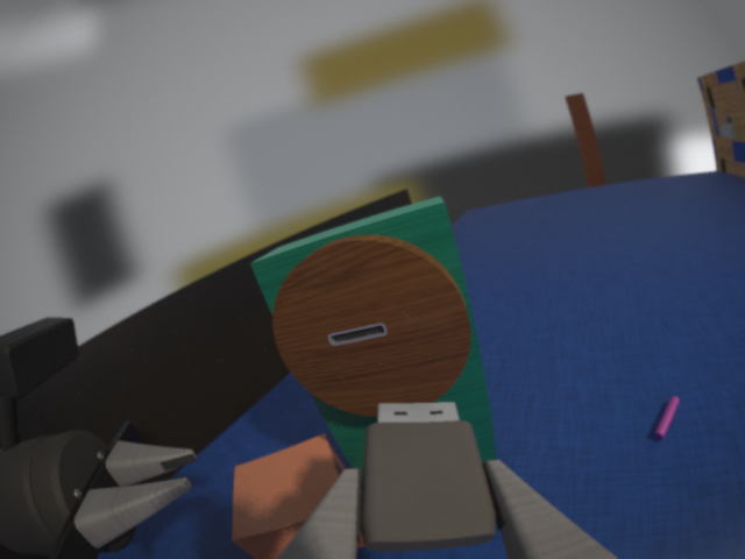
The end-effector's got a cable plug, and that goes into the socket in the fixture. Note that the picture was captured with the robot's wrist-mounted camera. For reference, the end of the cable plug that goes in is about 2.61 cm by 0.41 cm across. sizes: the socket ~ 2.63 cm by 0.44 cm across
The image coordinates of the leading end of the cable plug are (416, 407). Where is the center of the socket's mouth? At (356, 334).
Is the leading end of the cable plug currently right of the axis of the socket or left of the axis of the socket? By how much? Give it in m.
Right, 0.029 m

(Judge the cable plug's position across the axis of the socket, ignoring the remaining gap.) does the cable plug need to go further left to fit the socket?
yes

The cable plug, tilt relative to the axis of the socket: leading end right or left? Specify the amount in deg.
Left, 8 deg

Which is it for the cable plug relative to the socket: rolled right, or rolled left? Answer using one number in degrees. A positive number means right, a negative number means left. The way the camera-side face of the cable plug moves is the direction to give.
+19
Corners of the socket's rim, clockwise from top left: (329, 336), (382, 324), (385, 333), (332, 344)
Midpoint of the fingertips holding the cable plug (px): (423, 471)
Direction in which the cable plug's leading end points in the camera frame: [0.03, -0.36, 0.93]
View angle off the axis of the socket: 32 deg
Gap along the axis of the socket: 0.043 m
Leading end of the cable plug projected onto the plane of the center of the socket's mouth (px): (420, 342)
